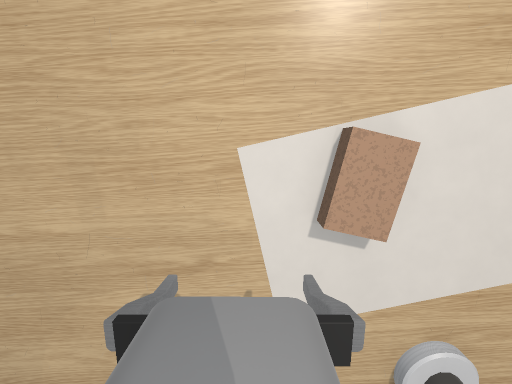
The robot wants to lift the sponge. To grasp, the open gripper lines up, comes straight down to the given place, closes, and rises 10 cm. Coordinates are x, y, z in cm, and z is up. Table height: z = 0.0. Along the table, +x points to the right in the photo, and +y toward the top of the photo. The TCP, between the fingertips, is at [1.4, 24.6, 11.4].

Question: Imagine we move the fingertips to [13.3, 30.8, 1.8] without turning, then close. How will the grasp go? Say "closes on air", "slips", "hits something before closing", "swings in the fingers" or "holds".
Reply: holds
